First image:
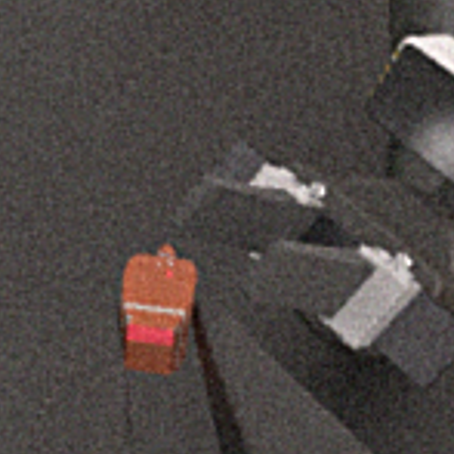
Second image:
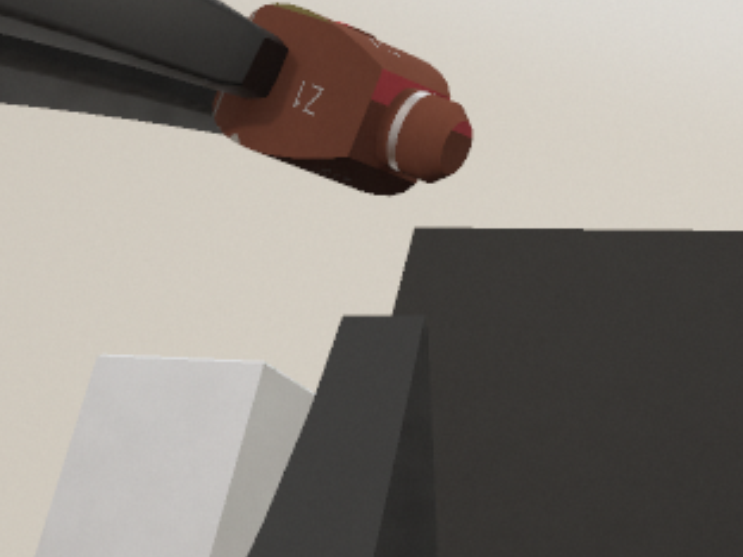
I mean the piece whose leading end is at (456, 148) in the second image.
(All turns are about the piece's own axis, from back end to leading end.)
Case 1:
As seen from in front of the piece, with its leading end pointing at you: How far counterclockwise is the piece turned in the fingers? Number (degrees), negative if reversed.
6

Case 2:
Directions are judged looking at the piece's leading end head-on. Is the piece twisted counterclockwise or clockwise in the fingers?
counterclockwise

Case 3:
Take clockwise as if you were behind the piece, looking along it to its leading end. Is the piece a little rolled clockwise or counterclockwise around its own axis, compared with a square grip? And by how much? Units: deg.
clockwise, 6°
